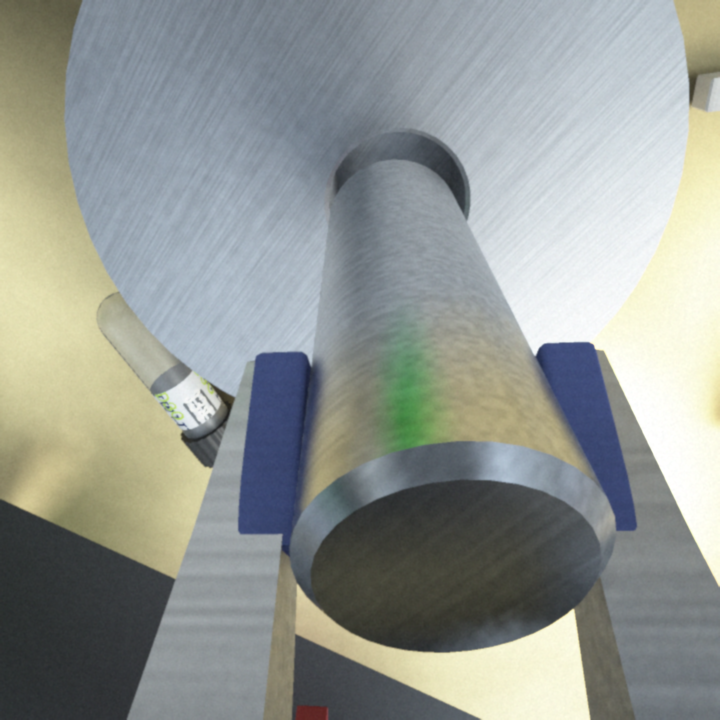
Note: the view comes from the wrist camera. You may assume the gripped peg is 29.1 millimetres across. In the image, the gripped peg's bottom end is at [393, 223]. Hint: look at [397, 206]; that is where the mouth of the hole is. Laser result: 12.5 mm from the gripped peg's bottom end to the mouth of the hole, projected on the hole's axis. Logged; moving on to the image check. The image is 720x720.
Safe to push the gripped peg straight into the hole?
No. Swing the gripped peg's tail end 2 degrees left, pivoting on its leading end. Then push it straight in.

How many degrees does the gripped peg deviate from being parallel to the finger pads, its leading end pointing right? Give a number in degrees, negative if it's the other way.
-3
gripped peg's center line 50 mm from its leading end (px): [413, 341]
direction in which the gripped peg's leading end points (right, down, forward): [-0.01, -0.56, 0.83]
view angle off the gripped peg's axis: 20 degrees
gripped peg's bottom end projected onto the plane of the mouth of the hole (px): [391, 206]
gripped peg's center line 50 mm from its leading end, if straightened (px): [401, 339]
